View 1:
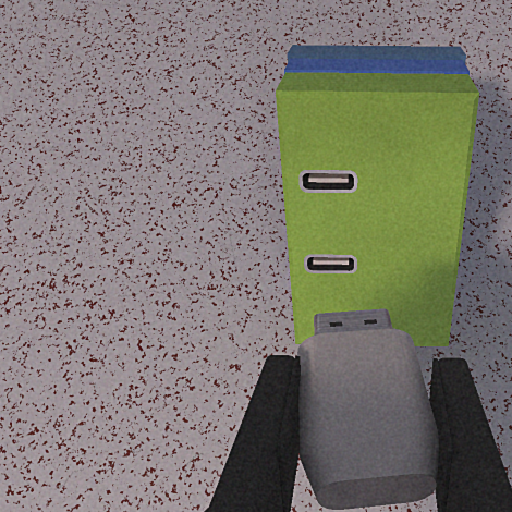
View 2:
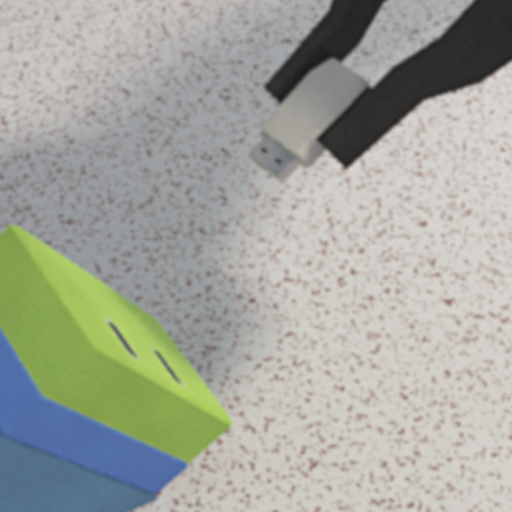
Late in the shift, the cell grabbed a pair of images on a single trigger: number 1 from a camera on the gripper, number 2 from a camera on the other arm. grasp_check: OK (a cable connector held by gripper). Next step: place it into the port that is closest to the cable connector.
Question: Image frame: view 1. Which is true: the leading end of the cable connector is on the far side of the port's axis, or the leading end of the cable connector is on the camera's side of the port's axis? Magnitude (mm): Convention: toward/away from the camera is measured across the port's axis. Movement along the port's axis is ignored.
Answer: camera's side, 1.7 mm

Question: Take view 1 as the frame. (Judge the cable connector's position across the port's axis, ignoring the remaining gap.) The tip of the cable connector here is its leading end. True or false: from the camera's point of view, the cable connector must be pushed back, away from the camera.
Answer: True

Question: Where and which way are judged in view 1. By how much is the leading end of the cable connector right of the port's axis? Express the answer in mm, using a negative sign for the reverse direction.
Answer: 8.2

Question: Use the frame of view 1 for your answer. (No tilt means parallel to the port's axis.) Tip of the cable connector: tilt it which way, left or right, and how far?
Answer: 8° to the right

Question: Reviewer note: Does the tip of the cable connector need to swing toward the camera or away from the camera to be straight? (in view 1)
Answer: The tip needs to swing 2° away from the camera.
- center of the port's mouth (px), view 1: (328, 181)
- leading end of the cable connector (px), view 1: (351, 318)
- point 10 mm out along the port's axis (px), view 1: (325, 197)
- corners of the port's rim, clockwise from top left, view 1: (302, 173), (353, 173), (353, 189), (303, 189)
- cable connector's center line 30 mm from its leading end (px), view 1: (373, 470)
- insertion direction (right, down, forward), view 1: [0.02, -0.54, 0.84]
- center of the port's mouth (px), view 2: (122, 339)
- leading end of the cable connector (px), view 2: (265, 169)
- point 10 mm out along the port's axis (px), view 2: (147, 315)
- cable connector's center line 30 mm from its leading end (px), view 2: (343, 83)
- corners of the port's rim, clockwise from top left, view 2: (105, 319), (114, 325), (138, 358), (129, 353)
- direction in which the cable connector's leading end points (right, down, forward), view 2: [-0.67, 0.73, 0.14]
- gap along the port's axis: 59.8 mm
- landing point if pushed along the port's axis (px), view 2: (106, 318)
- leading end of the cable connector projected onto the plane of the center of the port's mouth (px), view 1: (358, 179)
